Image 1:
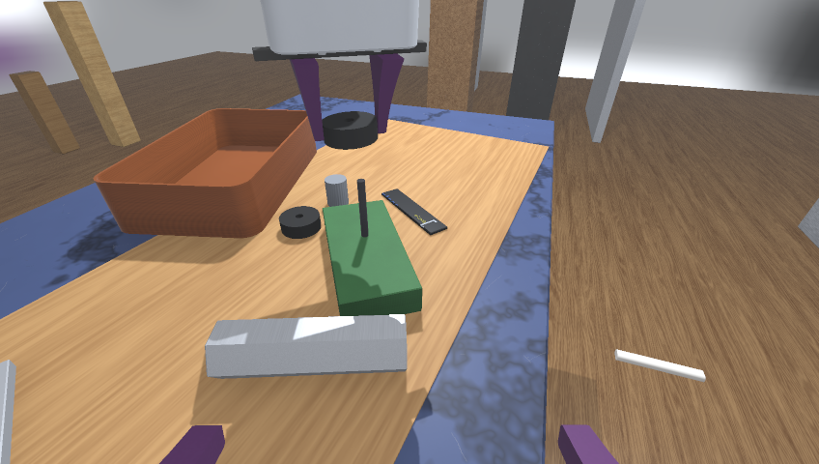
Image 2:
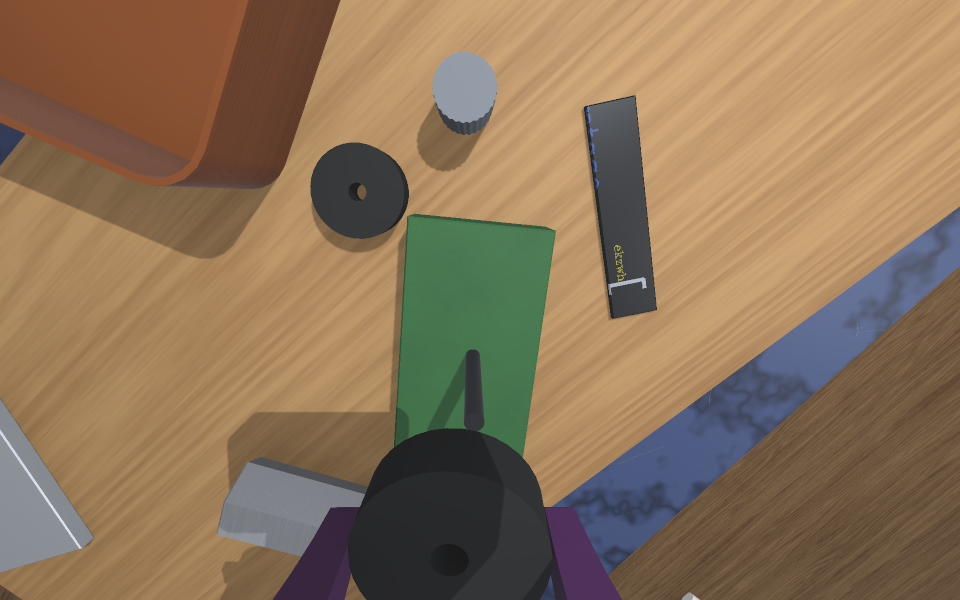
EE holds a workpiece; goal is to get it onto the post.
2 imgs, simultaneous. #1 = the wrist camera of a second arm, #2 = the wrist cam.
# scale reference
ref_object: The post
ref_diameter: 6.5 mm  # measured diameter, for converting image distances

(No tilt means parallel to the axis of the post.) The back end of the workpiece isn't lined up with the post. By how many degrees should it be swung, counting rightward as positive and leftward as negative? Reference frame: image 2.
+2°

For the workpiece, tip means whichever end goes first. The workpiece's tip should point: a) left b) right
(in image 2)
a

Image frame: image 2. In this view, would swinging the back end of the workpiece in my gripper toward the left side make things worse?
Yes

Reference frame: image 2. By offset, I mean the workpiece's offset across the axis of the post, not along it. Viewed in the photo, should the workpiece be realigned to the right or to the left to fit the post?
Right

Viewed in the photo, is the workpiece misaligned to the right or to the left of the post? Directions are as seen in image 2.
Left

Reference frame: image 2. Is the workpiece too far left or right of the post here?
left
